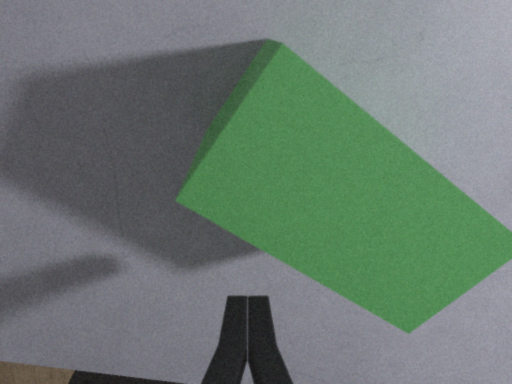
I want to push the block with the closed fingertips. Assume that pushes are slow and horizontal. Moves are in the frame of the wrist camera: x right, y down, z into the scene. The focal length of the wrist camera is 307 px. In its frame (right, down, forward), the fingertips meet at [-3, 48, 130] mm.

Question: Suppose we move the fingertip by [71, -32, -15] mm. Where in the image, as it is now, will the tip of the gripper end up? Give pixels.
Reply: [437, 235]

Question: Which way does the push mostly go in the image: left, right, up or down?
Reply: right

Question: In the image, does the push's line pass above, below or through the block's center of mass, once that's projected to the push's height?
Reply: Below it

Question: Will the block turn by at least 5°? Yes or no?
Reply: Yes
